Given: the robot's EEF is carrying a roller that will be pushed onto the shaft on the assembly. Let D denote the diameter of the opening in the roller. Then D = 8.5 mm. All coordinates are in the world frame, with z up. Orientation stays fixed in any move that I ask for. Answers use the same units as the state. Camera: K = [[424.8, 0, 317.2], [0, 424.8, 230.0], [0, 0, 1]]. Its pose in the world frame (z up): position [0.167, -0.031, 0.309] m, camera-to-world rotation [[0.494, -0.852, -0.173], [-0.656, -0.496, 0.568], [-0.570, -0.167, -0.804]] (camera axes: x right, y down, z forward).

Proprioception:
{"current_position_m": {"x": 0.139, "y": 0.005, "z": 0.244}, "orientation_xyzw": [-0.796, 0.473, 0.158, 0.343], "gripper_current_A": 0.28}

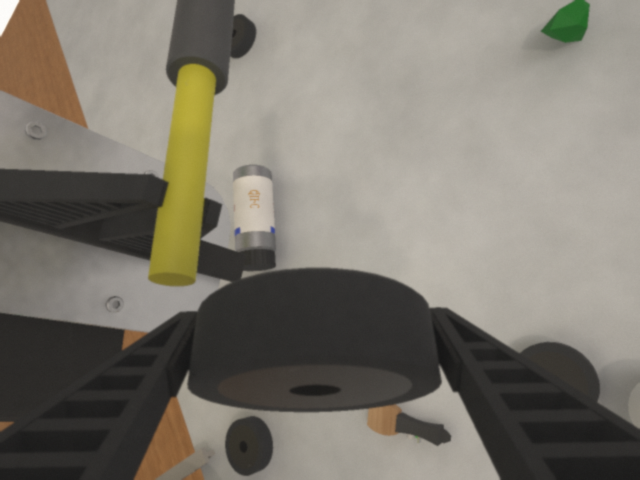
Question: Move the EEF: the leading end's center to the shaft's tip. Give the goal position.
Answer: {"x": 0.132, "y": 0.026, "z": 0.259}
